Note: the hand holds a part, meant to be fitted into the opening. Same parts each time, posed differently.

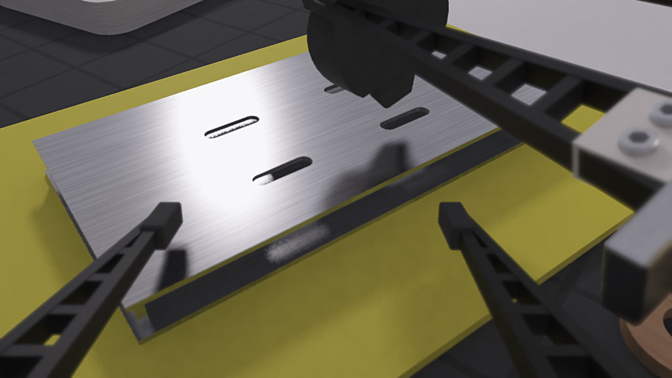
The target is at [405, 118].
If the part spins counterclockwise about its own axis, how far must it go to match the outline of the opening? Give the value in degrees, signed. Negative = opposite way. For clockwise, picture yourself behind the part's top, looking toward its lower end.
0

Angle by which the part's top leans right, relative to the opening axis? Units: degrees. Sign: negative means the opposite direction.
-14

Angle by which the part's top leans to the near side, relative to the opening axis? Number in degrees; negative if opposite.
7

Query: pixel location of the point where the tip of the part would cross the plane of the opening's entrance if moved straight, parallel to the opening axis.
[396, 121]

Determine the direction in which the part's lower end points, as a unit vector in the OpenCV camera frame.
[0.28, 0.70, 0.65]

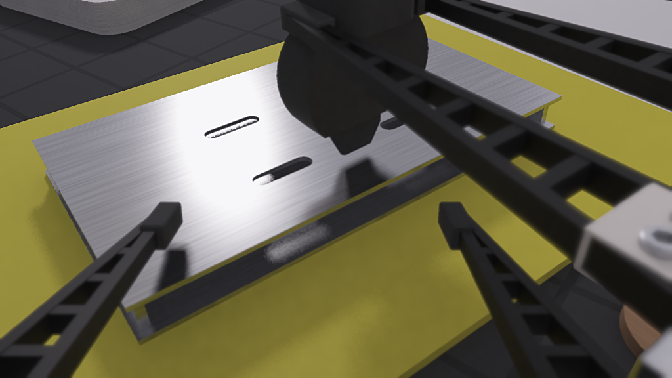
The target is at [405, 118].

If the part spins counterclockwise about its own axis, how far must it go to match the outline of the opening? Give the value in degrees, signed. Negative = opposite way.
-2

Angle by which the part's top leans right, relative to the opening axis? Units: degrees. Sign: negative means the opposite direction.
0

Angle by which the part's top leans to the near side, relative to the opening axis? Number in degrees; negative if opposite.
0

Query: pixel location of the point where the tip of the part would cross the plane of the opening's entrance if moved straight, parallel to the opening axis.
[355, 155]

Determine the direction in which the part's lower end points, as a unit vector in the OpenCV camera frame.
[0.03, 0.79, 0.61]

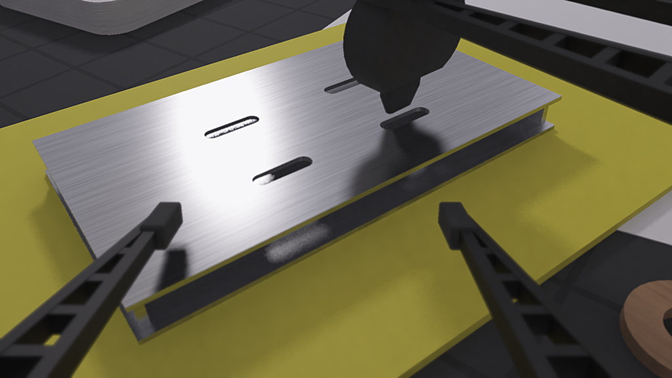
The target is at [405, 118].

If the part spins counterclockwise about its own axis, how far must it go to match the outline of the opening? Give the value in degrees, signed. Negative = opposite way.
-9

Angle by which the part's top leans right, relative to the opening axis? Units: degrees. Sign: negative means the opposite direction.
3

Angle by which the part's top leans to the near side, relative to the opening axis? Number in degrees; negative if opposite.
-3

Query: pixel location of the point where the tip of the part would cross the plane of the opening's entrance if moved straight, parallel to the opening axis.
[397, 113]

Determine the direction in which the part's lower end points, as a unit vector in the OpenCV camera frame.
[-0.03, 0.81, 0.58]

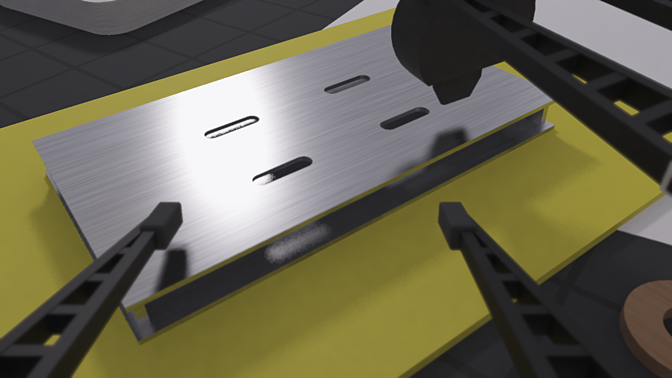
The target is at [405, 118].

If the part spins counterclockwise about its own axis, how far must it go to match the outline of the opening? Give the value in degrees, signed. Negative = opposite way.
8

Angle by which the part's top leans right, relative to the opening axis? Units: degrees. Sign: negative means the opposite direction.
0

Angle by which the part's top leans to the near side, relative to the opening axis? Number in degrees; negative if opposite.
3

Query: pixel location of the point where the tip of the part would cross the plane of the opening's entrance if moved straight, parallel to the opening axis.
[453, 115]

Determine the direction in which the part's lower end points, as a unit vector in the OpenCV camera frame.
[0.05, 0.76, 0.65]

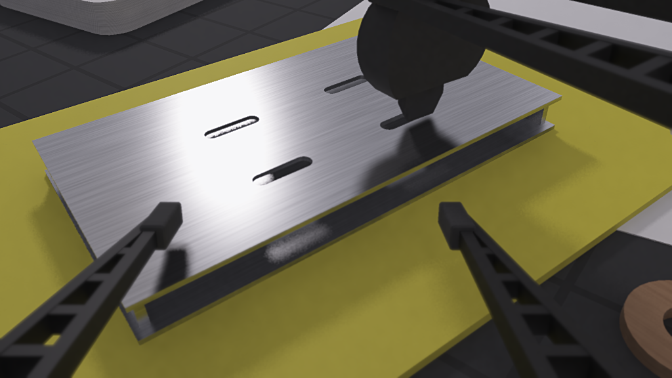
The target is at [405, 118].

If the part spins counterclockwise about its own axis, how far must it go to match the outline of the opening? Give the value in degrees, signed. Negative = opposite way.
1

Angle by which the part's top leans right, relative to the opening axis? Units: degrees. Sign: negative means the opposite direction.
0

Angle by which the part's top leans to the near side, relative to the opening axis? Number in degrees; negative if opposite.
-3

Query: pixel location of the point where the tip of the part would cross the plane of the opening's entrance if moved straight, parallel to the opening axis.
[419, 120]

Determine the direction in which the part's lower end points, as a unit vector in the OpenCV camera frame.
[0.02, 0.83, 0.56]

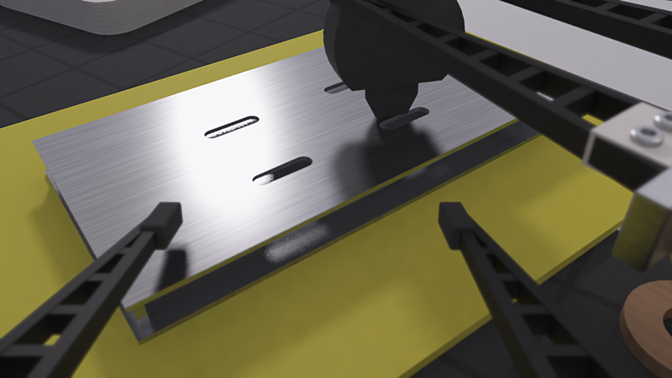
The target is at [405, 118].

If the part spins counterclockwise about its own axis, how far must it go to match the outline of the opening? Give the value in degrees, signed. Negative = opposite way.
22

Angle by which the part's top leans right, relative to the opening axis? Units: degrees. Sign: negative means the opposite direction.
-1

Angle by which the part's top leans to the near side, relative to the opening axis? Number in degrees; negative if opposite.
-7

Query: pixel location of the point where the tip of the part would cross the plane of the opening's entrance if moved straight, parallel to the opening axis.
[391, 115]

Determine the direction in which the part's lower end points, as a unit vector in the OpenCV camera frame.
[0.03, 0.86, 0.51]

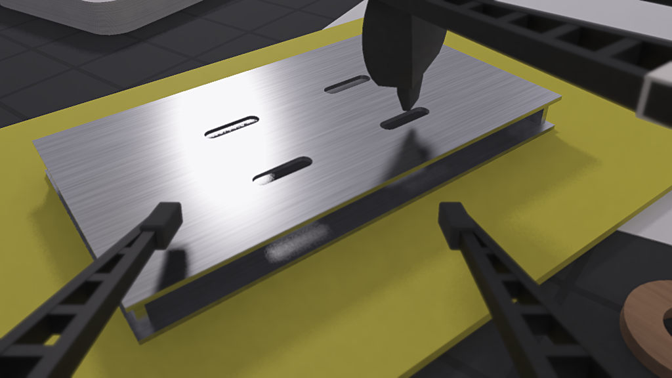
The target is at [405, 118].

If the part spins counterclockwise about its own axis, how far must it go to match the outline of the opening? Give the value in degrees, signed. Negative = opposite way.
-30

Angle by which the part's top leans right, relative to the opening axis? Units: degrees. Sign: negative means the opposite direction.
-4

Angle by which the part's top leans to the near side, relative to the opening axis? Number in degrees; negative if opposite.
-4

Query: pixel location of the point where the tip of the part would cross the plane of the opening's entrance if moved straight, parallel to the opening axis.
[409, 120]

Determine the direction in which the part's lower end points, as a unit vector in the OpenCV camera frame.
[0.09, 0.84, 0.54]

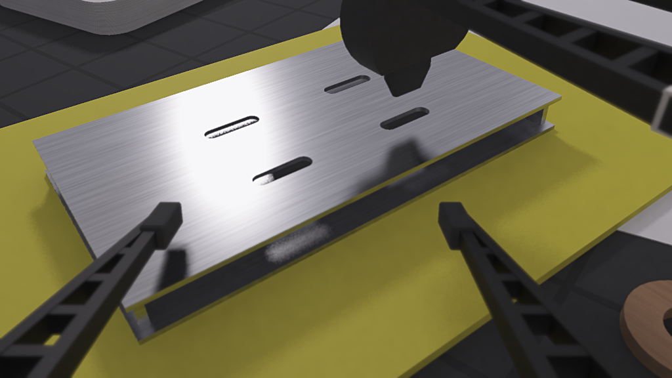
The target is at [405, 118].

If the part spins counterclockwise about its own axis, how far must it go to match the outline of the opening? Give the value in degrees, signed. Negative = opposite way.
0

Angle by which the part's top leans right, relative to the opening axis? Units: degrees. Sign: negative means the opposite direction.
0

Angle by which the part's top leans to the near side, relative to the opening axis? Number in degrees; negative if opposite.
0

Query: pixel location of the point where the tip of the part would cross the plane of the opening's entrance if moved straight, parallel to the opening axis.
[405, 118]

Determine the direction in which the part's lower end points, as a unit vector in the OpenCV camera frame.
[0.03, 0.79, 0.61]
